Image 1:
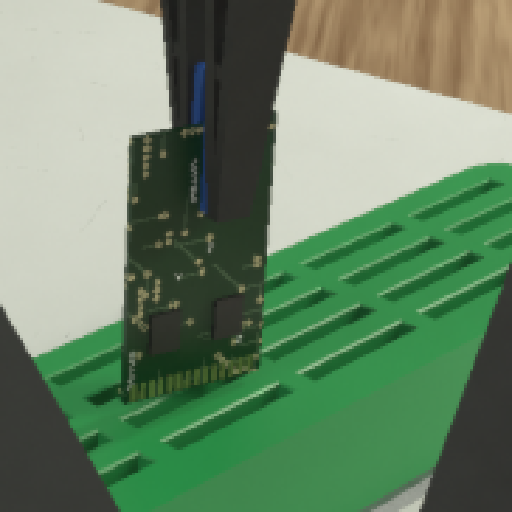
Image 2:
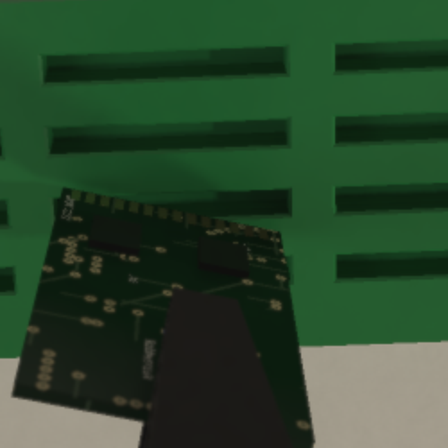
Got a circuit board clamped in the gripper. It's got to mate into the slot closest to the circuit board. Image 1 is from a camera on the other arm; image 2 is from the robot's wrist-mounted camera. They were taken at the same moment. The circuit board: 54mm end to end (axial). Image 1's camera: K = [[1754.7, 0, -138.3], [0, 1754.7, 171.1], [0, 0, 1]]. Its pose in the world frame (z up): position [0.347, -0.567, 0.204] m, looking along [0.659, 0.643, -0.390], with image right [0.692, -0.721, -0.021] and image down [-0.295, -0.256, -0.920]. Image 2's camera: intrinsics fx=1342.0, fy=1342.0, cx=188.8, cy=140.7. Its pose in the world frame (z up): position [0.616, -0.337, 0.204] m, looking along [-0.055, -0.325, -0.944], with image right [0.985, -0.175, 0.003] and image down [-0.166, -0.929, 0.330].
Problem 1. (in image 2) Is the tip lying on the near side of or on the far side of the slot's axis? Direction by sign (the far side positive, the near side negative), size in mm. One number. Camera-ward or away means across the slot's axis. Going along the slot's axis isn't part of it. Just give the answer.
0.3

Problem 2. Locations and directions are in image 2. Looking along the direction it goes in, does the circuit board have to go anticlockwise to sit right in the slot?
Yes

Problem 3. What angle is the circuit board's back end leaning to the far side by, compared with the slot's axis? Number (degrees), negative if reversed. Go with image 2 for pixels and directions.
-0.3
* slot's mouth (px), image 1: (188, 394)
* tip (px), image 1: (190, 386)
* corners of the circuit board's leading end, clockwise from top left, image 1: (119, 401), (254, 366), (259, 370), (124, 405)
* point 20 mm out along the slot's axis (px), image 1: (194, 301)
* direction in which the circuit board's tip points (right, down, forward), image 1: [0.03, 0.92, 0.39]
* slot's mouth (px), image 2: (171, 207)
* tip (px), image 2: (171, 214)
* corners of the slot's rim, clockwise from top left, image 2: (52, 199), (288, 189), (289, 215), (54, 224)
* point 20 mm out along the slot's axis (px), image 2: (169, 267)
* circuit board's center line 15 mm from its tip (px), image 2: (169, 258)
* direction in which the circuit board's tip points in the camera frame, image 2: [0.00, -0.33, 0.95]
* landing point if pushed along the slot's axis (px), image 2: (171, 209)
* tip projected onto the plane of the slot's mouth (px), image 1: (189, 394)

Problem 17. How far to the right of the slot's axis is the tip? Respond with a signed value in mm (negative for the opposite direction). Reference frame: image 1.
0.2
